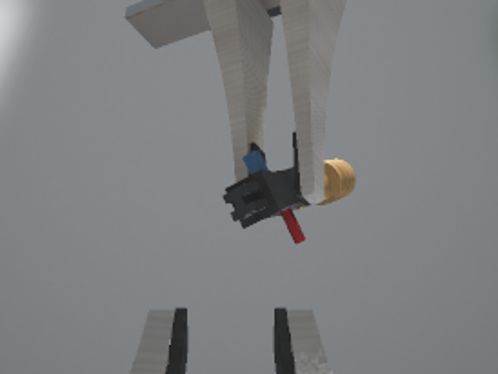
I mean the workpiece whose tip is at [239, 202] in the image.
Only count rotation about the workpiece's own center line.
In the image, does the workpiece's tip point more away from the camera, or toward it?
Toward
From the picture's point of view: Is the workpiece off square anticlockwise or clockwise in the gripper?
Anticlockwise
